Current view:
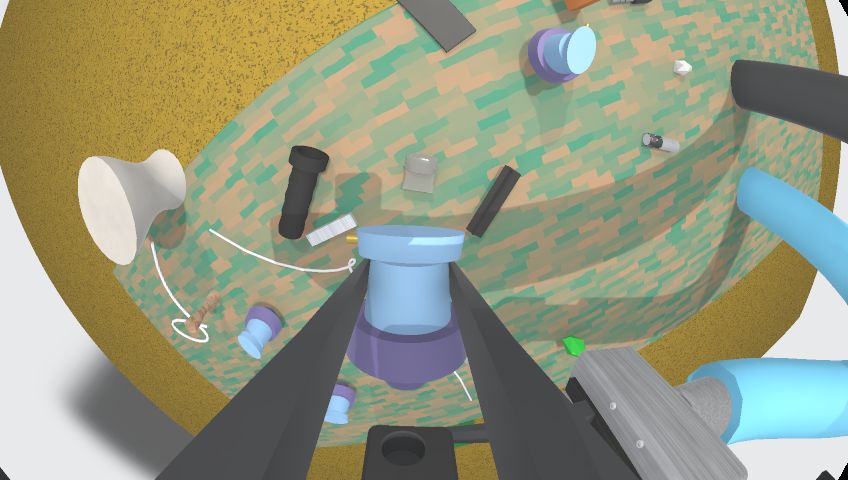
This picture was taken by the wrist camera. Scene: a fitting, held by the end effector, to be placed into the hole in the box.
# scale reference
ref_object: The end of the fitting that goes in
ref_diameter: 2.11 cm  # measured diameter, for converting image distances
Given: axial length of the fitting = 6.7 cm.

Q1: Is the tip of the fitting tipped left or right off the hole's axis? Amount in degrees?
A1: Right, 0.4°
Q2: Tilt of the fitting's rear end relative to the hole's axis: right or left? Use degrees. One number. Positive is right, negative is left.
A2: -0.4
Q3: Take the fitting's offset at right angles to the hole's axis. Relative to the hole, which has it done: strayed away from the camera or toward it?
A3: away
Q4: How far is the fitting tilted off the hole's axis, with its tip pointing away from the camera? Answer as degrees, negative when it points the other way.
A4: -1.6
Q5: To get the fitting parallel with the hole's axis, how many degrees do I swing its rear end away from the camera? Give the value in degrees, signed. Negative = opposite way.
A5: -1.6
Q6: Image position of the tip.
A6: (405, 376)
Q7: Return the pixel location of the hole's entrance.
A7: (403, 447)
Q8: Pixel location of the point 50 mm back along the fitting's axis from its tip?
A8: (409, 273)
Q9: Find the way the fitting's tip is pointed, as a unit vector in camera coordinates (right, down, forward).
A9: [-0.04, 0.97, 0.22]
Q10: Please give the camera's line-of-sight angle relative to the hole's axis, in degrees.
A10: 36.1°
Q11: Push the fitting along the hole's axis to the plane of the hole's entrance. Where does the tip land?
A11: (403, 428)
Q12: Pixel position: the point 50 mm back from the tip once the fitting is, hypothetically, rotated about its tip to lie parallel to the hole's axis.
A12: (410, 274)
